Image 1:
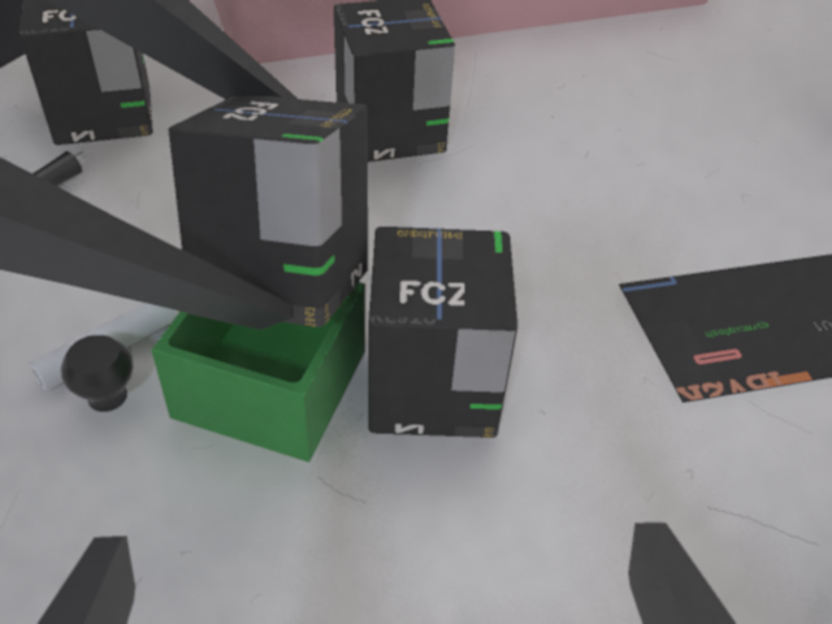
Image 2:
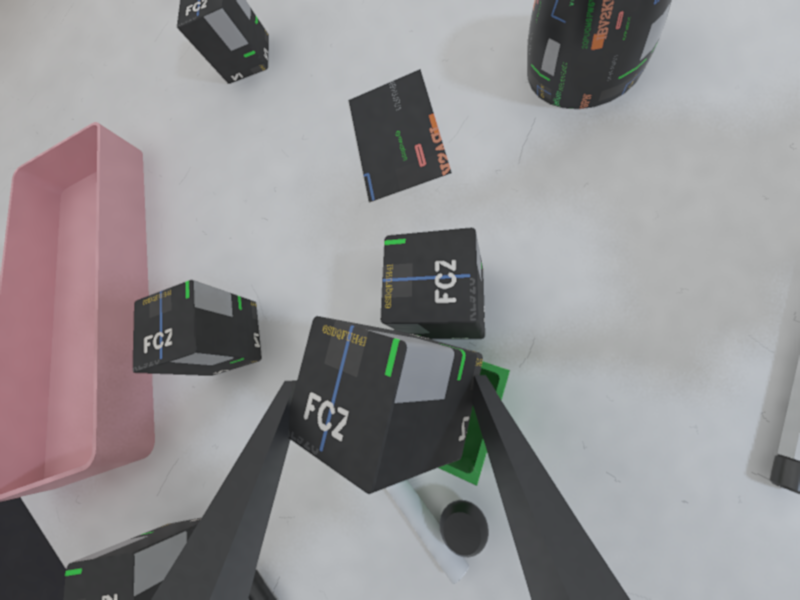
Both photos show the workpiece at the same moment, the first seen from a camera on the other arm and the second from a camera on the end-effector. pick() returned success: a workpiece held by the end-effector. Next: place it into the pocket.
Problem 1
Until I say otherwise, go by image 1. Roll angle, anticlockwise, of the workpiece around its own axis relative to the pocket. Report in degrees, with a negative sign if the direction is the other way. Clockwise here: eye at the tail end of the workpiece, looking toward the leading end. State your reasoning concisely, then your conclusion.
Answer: Across its leading end, its midline runs from [220, 279] to [346, 296]
Matched to the pocket, that would run from [222, 277] to [345, 298]
So it's rolled about 3° anticlockwise
Answer: 3

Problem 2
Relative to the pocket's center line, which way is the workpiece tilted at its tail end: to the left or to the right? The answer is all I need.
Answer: Right

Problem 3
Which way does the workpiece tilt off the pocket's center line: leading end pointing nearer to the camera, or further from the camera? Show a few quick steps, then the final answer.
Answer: Leading end at [282, 287]
30 mm back along its center line: [276, 187]
If it were straight, that would be at [274, 206]
The difference has a component of 24.3 px further from the camera
At about 2.41 px/mm, that's 24.3 / 2.41 = 10.1 mm
Its tail end leans asin(10.1 / 30) = 20° that way, so its leading end points nearer to the camera
Answer: Nearer

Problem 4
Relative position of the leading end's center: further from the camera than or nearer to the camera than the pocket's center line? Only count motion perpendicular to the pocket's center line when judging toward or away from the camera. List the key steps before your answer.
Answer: Leading end at [282, 287], pocket at [262, 314]
Gap along the axis ≈ 8.4 mm
Pushed straight in, it lands at [284, 308]
Its miss has a component of 4.0 px further from the camera
Scale that way ≈ 2.49 px/mm
Offset = 4.0 / 2.49 = 1.6 mm
Answer: Further

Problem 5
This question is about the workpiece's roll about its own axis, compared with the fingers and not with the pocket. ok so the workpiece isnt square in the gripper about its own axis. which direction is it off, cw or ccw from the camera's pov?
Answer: cw
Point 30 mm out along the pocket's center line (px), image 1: [253, 237]
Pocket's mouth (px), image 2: [438, 405]
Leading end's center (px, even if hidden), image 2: [428, 390]
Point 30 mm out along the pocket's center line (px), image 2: [422, 409]
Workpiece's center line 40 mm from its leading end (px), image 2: [360, 392]
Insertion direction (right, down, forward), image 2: [0.29, 0.26, 0.92]
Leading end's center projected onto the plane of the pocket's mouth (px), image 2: [432, 389]
